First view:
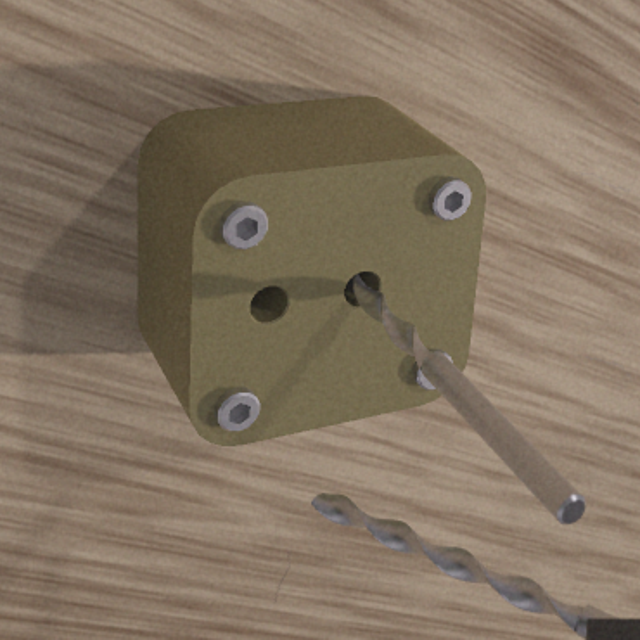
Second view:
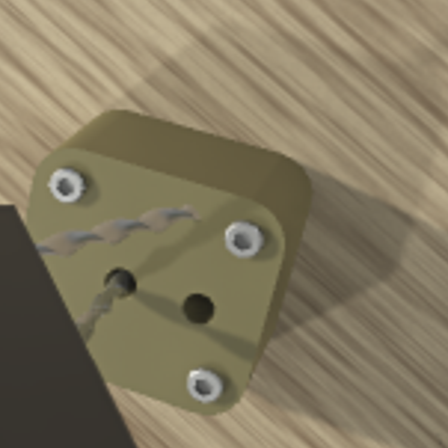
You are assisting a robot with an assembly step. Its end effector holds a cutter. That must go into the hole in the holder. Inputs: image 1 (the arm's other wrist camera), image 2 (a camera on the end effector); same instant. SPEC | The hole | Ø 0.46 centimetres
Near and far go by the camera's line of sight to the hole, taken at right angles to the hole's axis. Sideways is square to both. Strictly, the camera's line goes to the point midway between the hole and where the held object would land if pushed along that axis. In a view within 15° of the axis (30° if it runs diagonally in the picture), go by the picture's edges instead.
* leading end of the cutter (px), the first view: [319, 499]
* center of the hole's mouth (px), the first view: [269, 305]
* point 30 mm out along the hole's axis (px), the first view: [385, 452]
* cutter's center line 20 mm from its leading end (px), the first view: [474, 570]
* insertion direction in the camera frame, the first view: [-0.46, -0.33, 0.83]
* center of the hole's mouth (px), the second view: [199, 309]
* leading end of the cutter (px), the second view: [192, 212]
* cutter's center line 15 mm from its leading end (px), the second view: [105, 234]
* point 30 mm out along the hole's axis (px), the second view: [138, 404]
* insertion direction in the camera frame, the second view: [0.40, -0.32, 0.86]
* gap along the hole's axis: 12 mm
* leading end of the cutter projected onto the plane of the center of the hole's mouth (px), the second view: [214, 184]
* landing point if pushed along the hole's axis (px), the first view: [280, 440]

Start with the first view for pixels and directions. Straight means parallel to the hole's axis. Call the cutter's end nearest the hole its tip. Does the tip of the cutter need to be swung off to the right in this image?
Yes.

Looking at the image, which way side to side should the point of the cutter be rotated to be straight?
Right

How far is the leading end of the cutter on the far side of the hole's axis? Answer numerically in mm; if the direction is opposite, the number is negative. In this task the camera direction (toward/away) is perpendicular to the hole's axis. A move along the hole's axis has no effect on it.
17

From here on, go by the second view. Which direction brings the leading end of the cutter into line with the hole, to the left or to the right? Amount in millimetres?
1 mm left
